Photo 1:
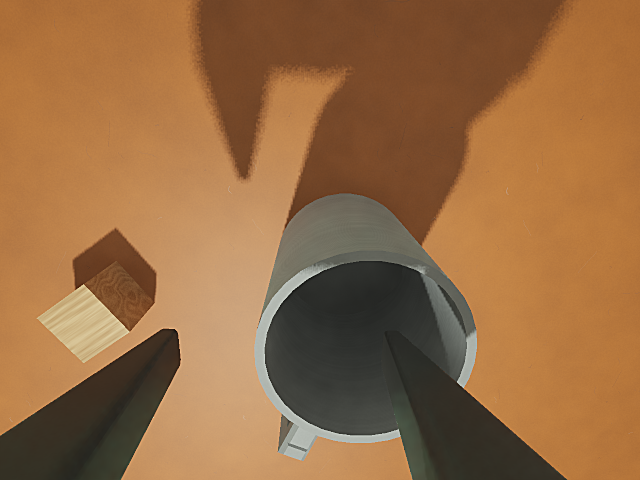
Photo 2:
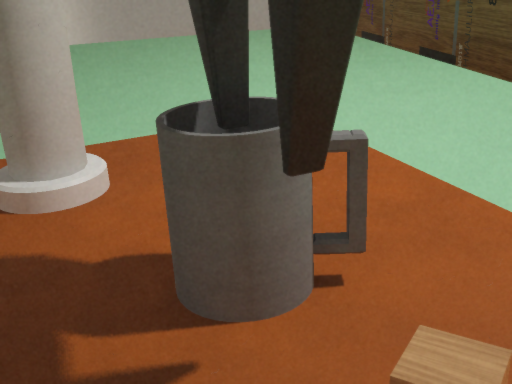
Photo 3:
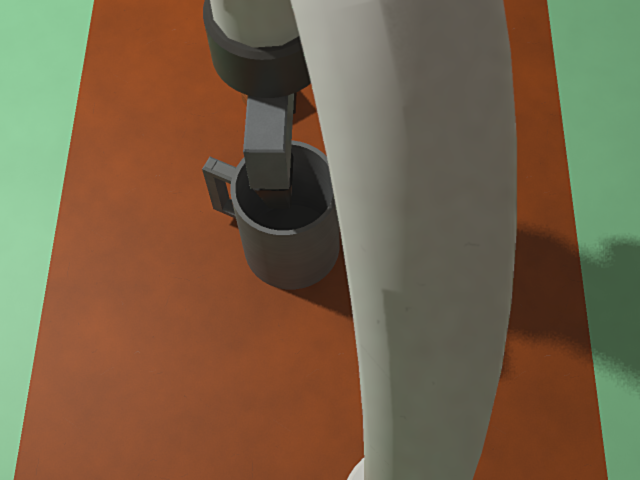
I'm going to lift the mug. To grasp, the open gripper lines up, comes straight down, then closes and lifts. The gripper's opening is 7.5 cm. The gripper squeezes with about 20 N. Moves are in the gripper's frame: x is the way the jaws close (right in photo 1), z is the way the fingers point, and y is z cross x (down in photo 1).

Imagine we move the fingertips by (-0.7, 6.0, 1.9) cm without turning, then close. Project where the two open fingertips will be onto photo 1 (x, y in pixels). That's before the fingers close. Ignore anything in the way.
(188, 436) and (350, 436)

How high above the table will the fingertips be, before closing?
6.8 cm

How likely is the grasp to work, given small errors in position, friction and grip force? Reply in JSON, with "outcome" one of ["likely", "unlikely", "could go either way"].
{"outcome": "could go either way"}

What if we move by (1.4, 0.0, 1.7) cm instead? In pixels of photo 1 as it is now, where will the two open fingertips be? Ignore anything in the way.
(227, 322) and (408, 324)

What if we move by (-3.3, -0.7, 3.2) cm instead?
(127, 289) and (297, 291)

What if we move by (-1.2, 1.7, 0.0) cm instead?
(152, 384) and (349, 385)

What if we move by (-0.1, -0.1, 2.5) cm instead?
(196, 312) and (369, 313)

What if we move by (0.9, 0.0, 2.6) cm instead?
(221, 312) and (392, 313)

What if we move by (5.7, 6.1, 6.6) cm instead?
(324, 373) and (450, 374)
